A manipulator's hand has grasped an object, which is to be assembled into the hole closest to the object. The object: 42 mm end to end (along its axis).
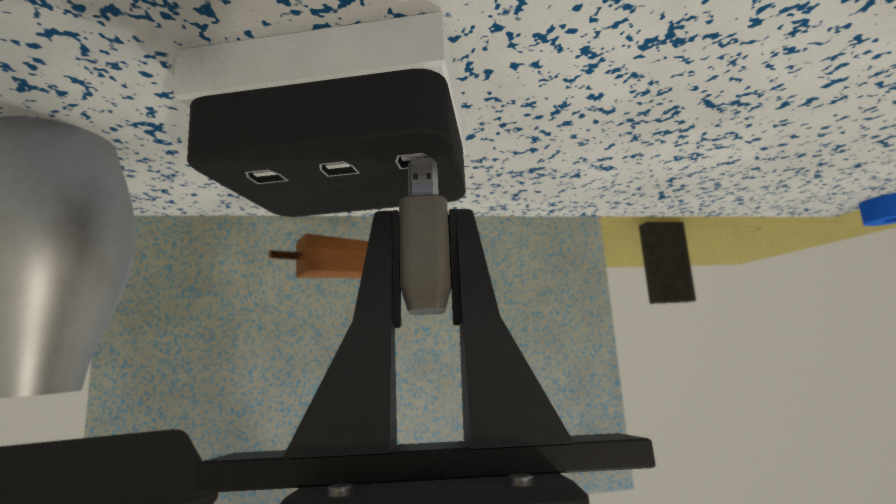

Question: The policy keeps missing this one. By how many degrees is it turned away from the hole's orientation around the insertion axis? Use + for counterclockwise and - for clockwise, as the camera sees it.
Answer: -7°
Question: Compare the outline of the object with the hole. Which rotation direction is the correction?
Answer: Counterclockwise
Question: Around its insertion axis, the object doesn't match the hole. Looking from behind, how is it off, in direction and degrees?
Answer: Clockwise by 7°
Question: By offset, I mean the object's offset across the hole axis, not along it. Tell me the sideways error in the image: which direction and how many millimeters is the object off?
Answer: Right, 2.5 mm
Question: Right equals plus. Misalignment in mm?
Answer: 2.5 mm
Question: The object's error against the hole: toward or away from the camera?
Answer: Away
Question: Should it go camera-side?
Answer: Yes.
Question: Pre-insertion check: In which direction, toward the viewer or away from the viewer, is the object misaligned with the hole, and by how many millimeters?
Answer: Away from the viewer, 1.1 mm
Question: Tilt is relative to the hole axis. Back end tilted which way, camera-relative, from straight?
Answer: Toward the camera.
